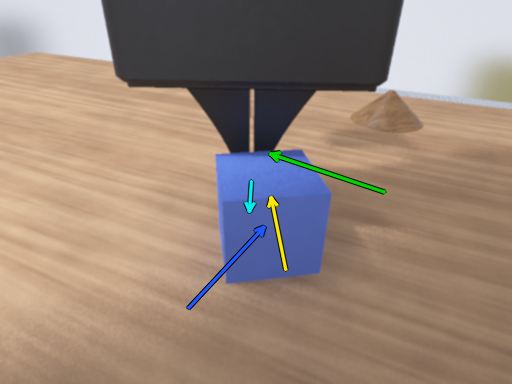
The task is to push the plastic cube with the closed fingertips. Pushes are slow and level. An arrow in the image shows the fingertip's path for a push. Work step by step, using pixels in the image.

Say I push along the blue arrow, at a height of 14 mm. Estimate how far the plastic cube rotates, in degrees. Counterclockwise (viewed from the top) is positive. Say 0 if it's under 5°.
Center of mass: (266, 212)
Path: (188, 307) to (263, 227)
The line of the push goes through the center of mass.
The fingertip meets that side 36° from head-on, so it slides along it, and the force ends up left of the center of mass.
That turns it clockwise.
Answer: -12
